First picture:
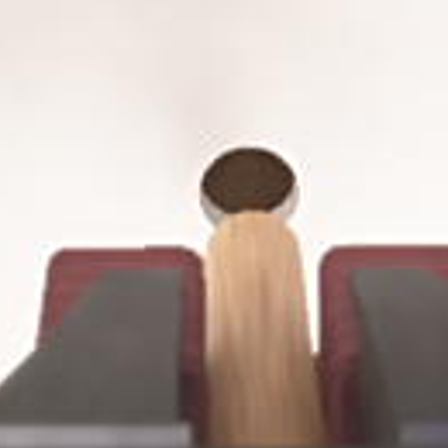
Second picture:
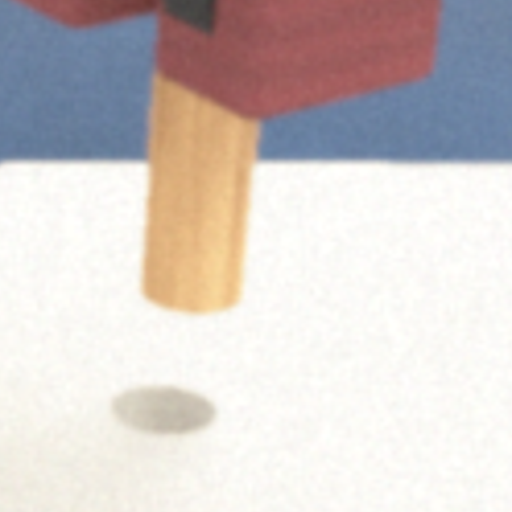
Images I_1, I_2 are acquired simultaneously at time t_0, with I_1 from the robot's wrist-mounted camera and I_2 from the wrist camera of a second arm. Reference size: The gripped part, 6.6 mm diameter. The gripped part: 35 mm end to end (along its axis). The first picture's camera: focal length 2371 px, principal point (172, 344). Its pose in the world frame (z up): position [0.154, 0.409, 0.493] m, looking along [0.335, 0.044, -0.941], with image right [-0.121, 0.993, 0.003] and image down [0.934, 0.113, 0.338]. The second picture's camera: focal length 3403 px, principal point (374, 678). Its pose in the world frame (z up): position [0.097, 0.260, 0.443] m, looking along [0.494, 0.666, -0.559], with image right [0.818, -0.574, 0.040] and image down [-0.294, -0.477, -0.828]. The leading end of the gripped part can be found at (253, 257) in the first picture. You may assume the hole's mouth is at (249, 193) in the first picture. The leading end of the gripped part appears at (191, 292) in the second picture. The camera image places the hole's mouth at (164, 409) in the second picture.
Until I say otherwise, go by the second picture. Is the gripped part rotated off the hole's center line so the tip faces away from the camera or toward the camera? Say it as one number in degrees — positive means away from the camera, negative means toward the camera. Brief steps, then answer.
If it were straight, the gripped part would be seen about 65° from end-on
It's seen about 65° from end-on
Its rear end leans 65 - 65 = 0°
Answer: 0

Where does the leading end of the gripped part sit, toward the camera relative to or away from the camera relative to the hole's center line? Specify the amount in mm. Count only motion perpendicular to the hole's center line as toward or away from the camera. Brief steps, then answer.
The second picture: tip at (191, 292), hole at (164, 409)
The first picture: tip at (253, 257), hole at (249, 193)
Let g be the gap along the axis, d the offset away from the second picture's camera, and s the offset to the right in the second picture
s ≈ 1.1 mm
In the second picture it looks 7.5 mm out along the axis: 0.89 g + 0.46 d = 7.5
In the first picture it looks 0.0 mm across the axis (right is positive): 0.7 d - 0.72 s = 0.0
Solving: g = 7.8 mm, d = 1.1 mm
Answer: away, 1.1 mm
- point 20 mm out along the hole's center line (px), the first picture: (256, 307)
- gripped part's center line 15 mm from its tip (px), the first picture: (259, 349)
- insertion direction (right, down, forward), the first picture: [0.01, -0.41, 0.91]
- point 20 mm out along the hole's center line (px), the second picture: (186, 117)
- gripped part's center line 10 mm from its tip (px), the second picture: (202, 145)
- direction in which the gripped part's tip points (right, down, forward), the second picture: [-0.10, 0.85, 0.52]
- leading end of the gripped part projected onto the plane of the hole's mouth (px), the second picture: (182, 402)
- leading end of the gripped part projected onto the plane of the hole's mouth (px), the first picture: (250, 215)

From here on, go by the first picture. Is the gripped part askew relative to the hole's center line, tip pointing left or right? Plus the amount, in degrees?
0°
